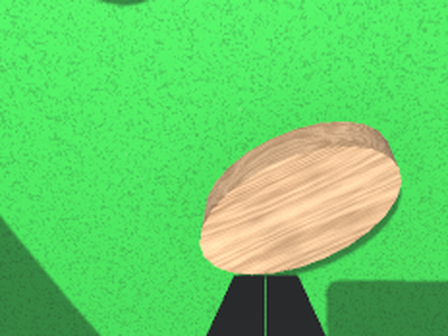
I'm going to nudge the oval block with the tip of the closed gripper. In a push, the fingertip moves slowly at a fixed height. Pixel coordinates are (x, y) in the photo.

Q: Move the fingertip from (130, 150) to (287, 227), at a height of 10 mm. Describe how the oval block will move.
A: It slides, and turns counterclockwise by about 40° (seen from above).
